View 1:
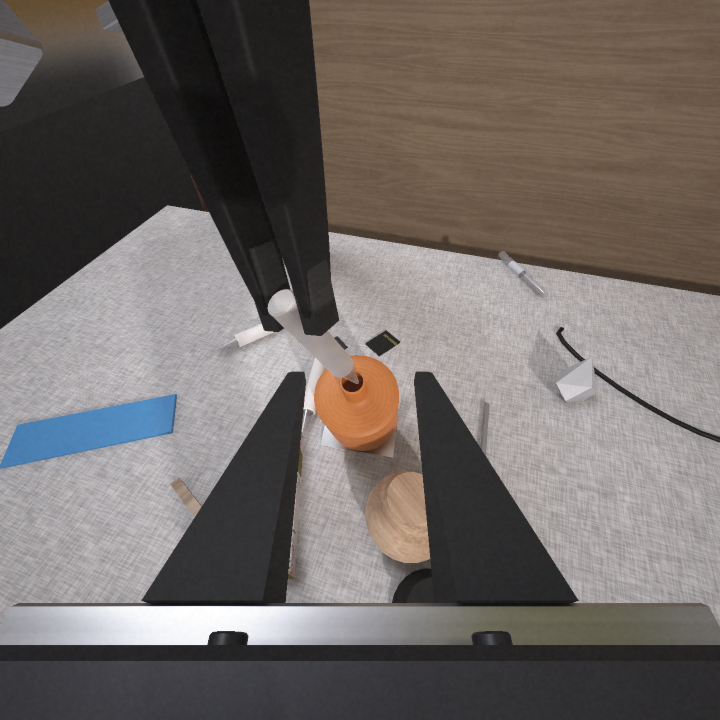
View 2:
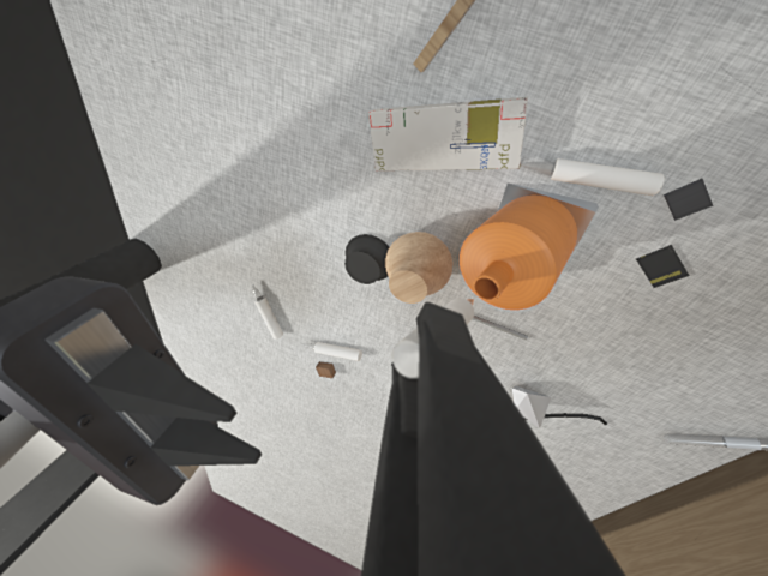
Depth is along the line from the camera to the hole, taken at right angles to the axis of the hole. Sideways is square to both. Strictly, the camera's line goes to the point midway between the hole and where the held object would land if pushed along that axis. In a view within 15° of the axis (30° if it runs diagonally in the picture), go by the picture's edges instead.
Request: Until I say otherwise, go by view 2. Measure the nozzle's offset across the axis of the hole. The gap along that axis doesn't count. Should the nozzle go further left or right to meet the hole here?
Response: right
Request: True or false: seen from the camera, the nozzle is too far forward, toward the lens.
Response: False
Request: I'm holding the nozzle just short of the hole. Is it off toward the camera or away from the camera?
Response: It's off away from the camera.
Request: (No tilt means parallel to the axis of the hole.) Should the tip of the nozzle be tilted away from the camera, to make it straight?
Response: No
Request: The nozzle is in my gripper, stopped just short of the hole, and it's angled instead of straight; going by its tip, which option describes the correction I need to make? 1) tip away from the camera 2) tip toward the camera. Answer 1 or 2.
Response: 2
